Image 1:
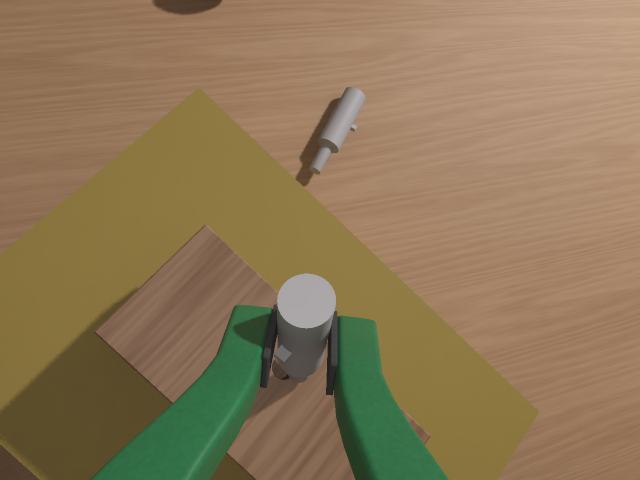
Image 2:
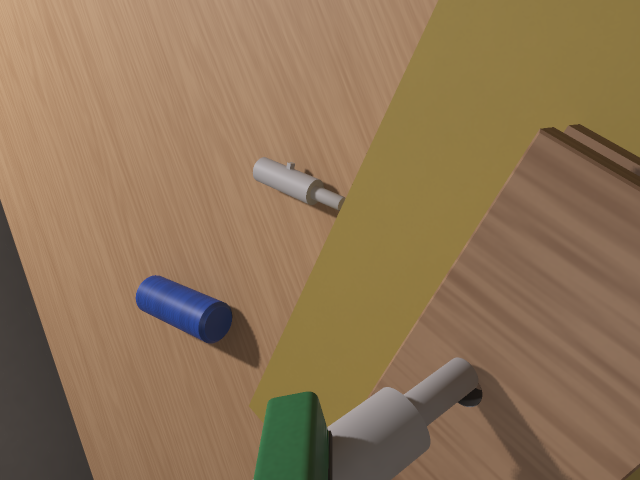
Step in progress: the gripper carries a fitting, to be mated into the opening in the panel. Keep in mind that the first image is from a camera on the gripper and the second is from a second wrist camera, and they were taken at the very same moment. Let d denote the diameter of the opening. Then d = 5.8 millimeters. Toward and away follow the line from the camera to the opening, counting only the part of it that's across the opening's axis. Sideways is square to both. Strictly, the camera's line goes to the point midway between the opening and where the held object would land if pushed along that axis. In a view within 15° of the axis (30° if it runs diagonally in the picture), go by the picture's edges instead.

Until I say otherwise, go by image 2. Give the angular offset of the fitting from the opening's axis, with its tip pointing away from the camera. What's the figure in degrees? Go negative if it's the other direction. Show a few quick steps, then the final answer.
Tip at [465, 372]
20 mm back along its center line: [370, 443]
If it were straight, that would be at [398, 430]
The difference has a component of 36.8 px farther from the camera
At about 5.24 px/mm, that's 36.8 / 5.24 = 7.0 mm
Its tail end leans asin(7.0 / 20) = 20° that way, so its tip points closer to the camera
Answer: -20
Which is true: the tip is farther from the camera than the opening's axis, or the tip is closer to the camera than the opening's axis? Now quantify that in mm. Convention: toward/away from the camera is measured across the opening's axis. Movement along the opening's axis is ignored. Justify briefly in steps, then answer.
Tip at [465, 372], opening at [464, 389]
Gap along the axis ≈ 1.1 mm
Pushed straight in, it lands at [468, 369]
Its miss has a component of 15.8 px closer to the camera
Scale that way ≈ 5.06 px/mm
Offset = 15.8 / 5.06 = 3.1 mm
Answer: closer, 3.1 mm
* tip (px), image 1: [298, 372]
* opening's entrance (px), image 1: [283, 367]
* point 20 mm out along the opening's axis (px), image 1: [302, 368]
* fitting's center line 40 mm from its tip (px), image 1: [306, 306]
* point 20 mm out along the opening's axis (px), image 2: [399, 449]
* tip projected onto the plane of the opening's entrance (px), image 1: [297, 371]
